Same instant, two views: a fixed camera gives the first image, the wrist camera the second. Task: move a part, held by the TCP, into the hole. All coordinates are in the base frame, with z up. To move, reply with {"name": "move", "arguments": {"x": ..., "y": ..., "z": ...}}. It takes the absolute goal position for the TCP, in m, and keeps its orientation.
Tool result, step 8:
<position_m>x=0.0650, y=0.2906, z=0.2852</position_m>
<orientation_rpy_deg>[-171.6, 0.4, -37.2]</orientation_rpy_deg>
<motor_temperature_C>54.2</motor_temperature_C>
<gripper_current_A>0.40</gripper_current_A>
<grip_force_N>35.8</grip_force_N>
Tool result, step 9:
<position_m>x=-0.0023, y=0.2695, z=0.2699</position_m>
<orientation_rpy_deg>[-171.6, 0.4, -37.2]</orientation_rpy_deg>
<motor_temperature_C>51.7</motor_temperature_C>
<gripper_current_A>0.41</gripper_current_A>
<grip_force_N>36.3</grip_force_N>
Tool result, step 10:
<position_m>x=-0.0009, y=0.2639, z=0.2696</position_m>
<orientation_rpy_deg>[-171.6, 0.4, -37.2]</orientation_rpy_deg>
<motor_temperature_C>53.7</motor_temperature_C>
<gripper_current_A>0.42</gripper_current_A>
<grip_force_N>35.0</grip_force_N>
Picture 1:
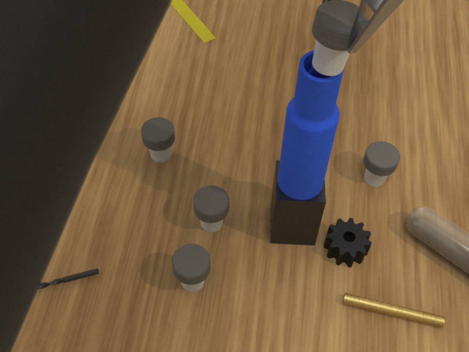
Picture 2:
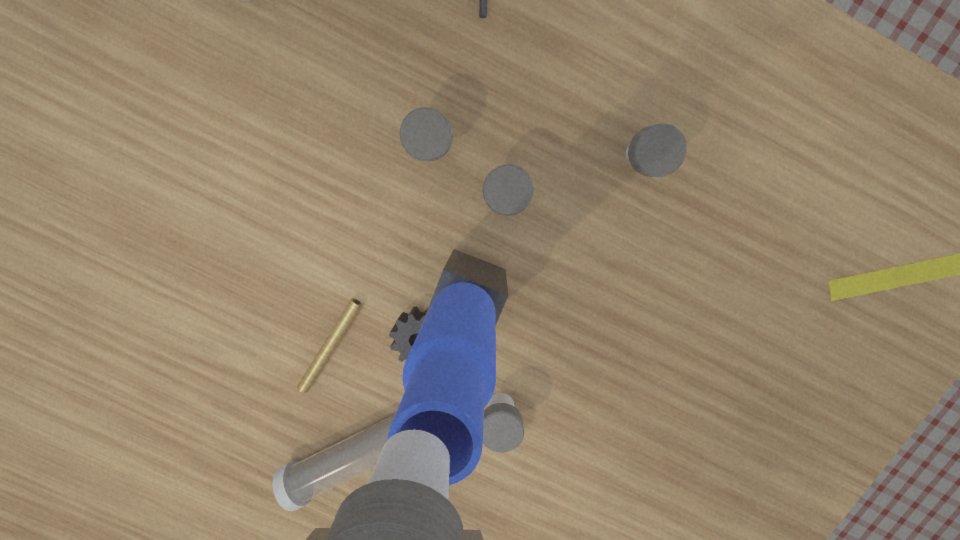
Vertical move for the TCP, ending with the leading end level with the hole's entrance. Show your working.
Now at x=-0.0009, y=0.2639, z=0.2696
Move by x=0.0000, y=0.0000, z=-0.0045
x: -0.0009 + 0.0000 = -0.0009
y: 0.2639 + 0.0000 = 0.2639
z: 0.2696 - 0.0045 = 0.2651
=> {"name": "move", "arguments": {"x": -0.0009, "y": 0.2639, "z": 0.2651}}

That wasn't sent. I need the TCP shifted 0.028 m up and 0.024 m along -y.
{"name": "move", "arguments": {"x": -0.0009, "y": 0.2399, "z": 0.2976}}
